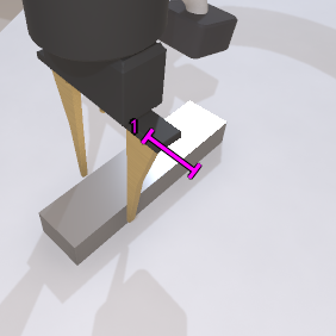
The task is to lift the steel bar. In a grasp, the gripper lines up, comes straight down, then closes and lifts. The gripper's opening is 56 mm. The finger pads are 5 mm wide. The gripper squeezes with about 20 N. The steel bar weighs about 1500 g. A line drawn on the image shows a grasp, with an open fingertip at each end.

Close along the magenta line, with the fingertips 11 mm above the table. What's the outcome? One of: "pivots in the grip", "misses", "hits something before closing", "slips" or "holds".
pivots in the grip
